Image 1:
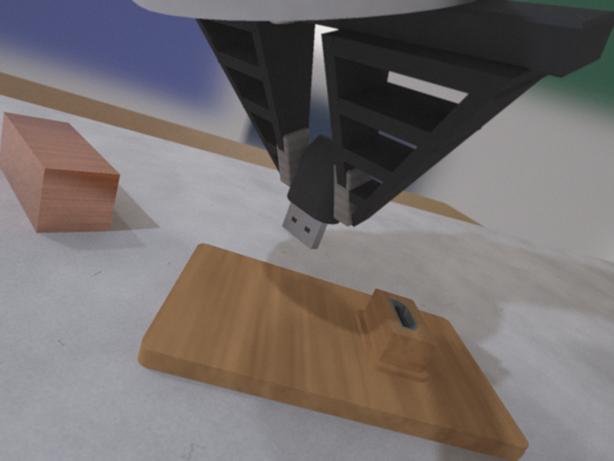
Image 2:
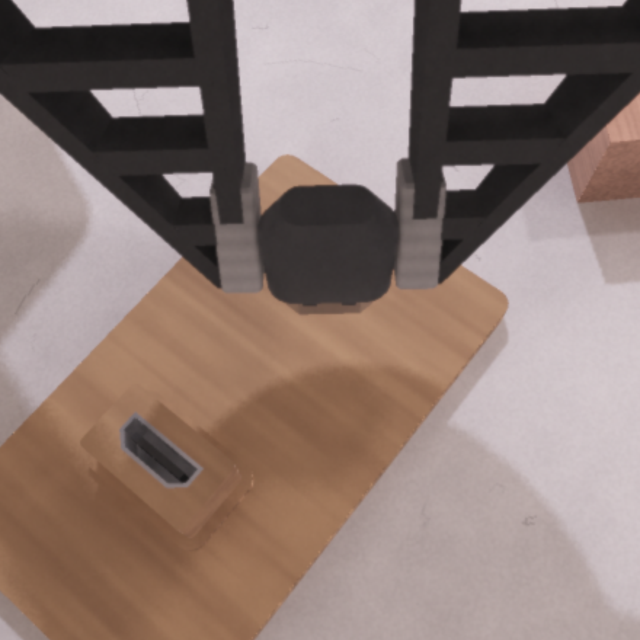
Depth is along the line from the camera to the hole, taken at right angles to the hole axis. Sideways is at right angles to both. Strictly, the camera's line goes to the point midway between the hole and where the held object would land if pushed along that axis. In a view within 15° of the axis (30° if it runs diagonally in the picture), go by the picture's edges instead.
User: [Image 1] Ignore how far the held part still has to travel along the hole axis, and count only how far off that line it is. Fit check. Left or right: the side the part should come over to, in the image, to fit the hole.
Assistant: Right

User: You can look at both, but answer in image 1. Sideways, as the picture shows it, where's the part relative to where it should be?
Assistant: Too far left

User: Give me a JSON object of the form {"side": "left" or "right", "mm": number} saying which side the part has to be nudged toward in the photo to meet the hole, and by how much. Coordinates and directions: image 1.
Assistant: {"side": "right", "mm": 36.7}

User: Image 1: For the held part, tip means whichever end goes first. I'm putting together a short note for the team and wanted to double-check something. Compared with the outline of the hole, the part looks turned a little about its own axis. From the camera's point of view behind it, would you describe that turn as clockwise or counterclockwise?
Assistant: Counterclockwise
